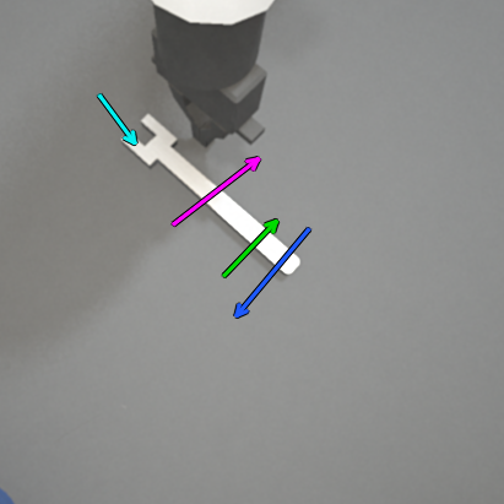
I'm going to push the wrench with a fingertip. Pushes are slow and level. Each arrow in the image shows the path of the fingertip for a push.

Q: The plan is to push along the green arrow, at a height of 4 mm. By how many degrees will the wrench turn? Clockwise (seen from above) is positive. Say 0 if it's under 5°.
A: -20
